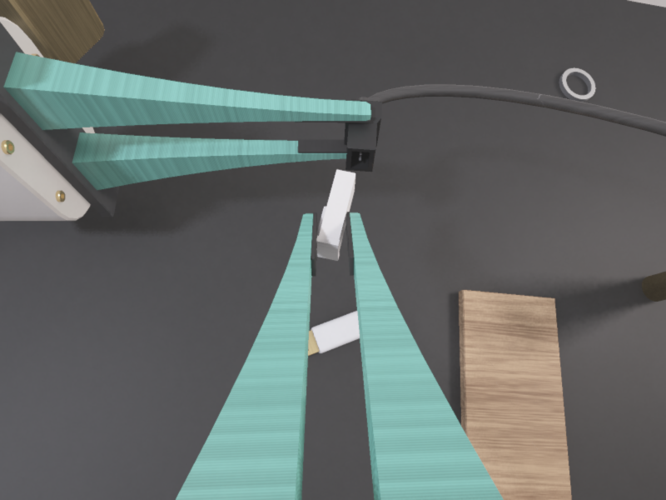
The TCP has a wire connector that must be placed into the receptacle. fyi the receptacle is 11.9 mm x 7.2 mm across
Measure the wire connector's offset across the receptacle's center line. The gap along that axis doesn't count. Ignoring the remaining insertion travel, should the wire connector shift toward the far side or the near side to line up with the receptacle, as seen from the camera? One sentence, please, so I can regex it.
It should shift toward the far side.
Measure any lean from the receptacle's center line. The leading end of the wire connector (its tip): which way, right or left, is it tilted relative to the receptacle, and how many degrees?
Right, 9°
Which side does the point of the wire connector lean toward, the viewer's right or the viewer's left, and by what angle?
The viewer's right, 9°
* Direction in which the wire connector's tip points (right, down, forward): [0.22, -0.89, 0.39]
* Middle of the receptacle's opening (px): (360, 160)
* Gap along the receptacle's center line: 18.7 mm
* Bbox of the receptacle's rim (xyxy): [350, 151, 370, 169]
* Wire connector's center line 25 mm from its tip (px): (329, 242)
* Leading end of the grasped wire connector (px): (345, 179)
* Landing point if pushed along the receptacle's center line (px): (349, 137)
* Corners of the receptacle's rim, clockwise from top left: (351, 151), (370, 152), (367, 169), (350, 168)
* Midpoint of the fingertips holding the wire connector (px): (331, 220)
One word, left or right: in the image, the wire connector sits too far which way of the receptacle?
left
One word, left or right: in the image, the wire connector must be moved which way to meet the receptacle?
right
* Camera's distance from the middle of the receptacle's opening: 18.6 cm
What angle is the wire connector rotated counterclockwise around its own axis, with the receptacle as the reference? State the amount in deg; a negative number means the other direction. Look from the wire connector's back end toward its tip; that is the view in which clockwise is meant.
1
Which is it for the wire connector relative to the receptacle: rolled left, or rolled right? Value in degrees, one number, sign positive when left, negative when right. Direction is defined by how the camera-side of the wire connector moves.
1
